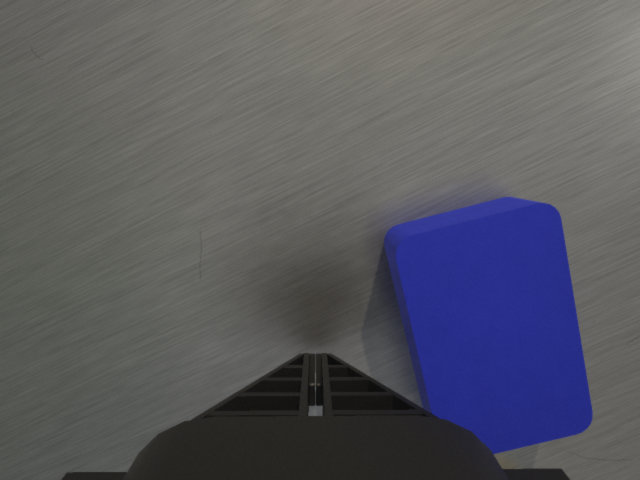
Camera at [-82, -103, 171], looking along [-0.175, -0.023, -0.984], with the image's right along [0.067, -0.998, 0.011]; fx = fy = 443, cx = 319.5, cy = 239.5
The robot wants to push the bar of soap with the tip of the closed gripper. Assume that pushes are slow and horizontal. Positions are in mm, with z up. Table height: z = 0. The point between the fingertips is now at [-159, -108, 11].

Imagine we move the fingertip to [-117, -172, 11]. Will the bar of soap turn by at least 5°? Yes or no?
Yes
